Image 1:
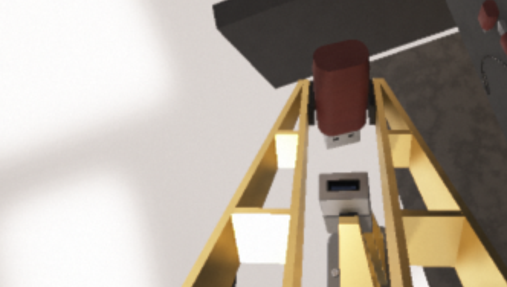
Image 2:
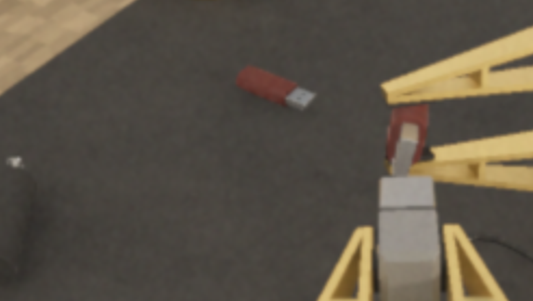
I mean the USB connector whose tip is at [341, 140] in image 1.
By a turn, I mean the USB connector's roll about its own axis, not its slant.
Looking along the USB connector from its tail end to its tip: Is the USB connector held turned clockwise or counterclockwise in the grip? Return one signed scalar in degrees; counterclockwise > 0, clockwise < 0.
15.4
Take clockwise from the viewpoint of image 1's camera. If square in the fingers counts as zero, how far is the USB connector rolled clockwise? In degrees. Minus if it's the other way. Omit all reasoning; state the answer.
-15.4
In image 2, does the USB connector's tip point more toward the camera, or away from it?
toward
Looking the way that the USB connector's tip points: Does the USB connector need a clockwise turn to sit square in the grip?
yes
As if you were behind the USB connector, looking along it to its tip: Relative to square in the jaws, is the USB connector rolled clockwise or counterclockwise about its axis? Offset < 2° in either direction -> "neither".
counterclockwise
